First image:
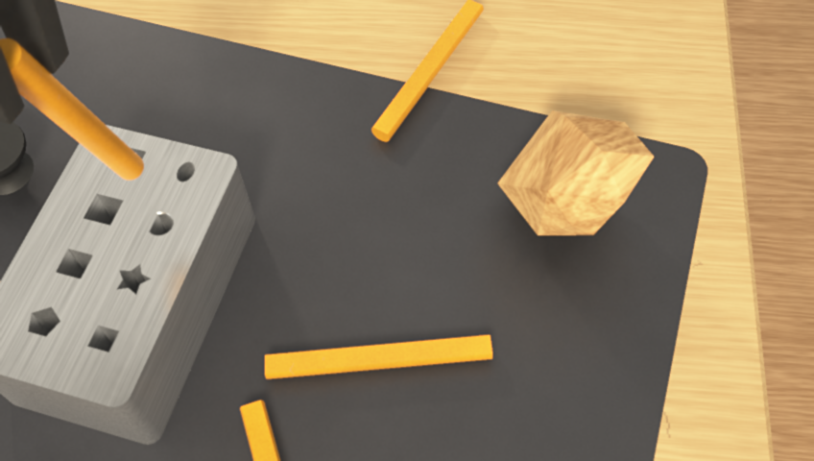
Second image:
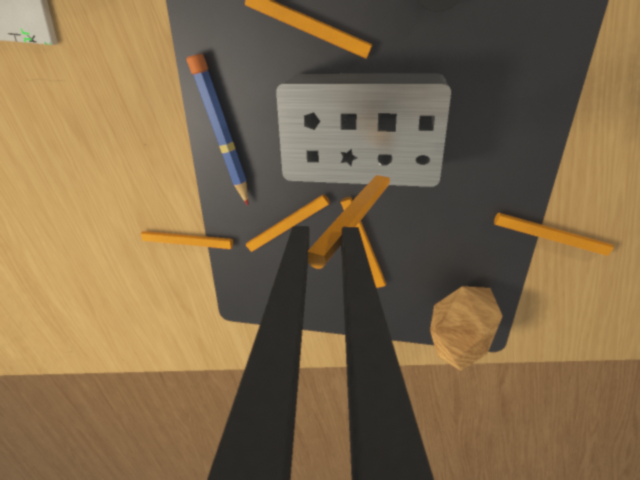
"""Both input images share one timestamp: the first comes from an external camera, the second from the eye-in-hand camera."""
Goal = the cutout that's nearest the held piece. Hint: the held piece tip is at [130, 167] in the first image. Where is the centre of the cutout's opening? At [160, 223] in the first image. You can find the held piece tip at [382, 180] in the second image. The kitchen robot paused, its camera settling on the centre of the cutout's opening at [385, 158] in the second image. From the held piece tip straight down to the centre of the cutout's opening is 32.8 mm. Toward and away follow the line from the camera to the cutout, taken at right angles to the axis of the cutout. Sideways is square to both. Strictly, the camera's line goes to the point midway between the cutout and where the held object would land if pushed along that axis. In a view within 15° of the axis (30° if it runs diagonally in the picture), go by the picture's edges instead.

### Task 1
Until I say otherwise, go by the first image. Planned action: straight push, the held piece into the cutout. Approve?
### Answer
Not yet. Tilt the held piece's rear end 10° to the right and 12° away from the viewer, pivoting on its tip. Then push it straight in.
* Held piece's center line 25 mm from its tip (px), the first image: [96, 137]
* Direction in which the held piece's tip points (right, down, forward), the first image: [0.07, 0.25, 0.97]
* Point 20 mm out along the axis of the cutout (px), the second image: [383, 171]
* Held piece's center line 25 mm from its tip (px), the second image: [364, 201]
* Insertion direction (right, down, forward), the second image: [0.18, -0.49, 0.85]
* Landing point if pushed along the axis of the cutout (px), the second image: [384, 158]
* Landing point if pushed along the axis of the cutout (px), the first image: [159, 223]
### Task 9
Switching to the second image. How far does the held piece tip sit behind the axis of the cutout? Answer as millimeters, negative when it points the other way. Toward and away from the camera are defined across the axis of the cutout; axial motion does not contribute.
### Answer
0.0
